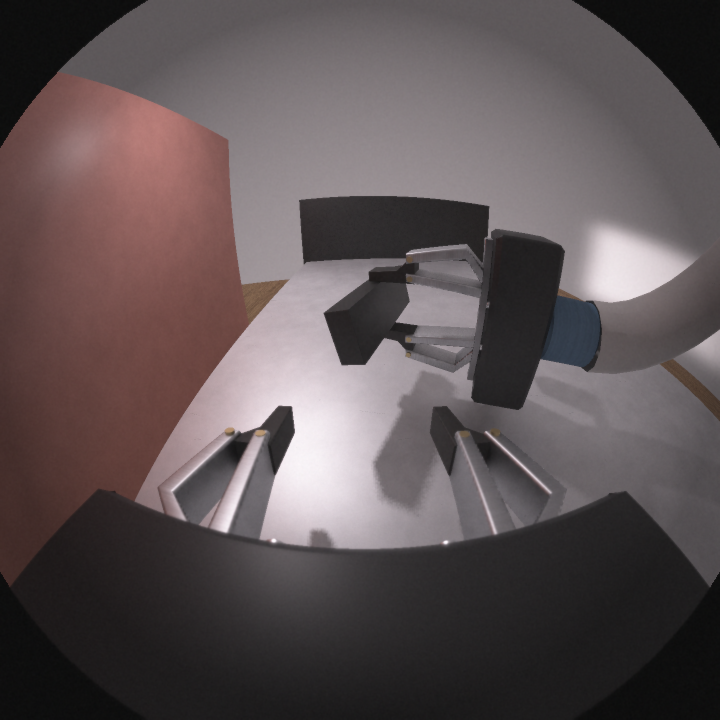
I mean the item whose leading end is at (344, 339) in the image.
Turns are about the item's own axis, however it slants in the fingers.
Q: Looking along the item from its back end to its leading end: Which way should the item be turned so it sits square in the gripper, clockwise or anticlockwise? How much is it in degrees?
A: anticlockwise, 12.4 deg
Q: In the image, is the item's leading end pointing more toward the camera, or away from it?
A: toward
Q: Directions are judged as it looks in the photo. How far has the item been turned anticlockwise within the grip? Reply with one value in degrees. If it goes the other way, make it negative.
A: 12.4
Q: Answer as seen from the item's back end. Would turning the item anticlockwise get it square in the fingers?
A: yes
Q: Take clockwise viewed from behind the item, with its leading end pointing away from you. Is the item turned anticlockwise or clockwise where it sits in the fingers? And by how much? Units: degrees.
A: clockwise, 12.4 deg
